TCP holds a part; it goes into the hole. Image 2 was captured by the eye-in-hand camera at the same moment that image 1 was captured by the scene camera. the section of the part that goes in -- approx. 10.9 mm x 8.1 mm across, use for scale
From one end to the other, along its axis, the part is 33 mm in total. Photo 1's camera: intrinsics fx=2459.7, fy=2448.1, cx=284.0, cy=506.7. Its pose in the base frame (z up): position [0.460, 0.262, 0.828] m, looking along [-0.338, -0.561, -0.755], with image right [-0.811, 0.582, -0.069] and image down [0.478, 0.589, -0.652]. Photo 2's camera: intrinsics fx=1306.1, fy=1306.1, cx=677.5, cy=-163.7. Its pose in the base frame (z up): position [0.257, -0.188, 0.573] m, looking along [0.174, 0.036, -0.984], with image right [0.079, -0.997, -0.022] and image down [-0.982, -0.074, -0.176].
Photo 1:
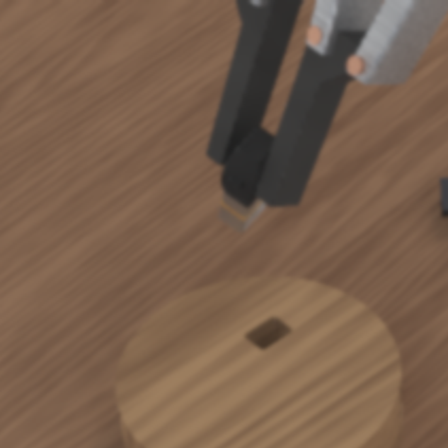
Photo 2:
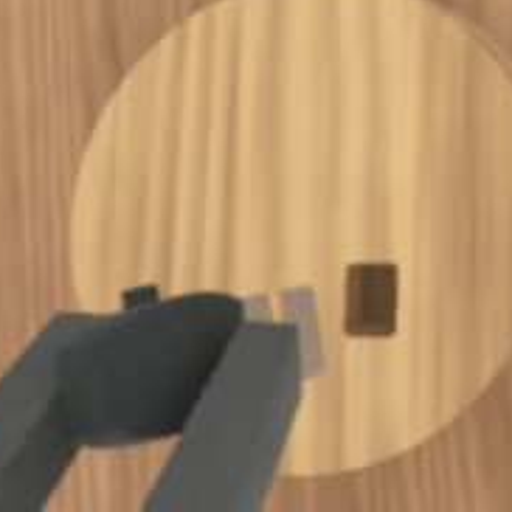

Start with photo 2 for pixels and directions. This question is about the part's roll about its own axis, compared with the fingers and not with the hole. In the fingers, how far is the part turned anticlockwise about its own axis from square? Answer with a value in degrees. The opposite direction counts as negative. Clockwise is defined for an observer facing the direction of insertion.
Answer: 17
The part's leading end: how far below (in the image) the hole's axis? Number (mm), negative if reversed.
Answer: -3
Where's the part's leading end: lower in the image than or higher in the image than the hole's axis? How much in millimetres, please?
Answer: Higher, 3 mm
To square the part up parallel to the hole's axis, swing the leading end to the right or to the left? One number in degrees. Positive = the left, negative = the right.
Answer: 21
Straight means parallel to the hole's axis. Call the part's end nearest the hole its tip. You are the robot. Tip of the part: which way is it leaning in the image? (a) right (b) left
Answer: a
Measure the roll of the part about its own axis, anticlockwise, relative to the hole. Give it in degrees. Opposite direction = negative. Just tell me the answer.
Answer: 14
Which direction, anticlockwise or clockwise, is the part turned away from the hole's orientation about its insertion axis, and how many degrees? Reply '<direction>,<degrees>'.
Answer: anticlockwise,14
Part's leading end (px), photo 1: (240, 212)
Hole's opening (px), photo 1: (268, 332)
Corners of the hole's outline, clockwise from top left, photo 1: (242, 335), (274, 314), (294, 330), (262, 351)
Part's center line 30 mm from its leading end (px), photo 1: (257, 149)
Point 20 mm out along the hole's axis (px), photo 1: (262, 279)
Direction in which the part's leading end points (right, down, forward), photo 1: [-0.15, 0.40, 0.90]
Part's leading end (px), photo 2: (294, 334)
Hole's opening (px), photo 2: (371, 299)
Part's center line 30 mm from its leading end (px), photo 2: (103, 383)
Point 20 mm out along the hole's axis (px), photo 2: (335, 324)
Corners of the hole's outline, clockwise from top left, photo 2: (345, 262), (398, 262), (396, 337), (343, 337)
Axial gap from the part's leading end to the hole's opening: 45 mm
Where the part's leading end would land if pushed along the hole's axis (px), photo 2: (383, 277)
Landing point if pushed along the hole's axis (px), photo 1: (254, 335)
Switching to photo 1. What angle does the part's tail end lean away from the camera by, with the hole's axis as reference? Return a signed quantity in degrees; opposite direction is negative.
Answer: -18
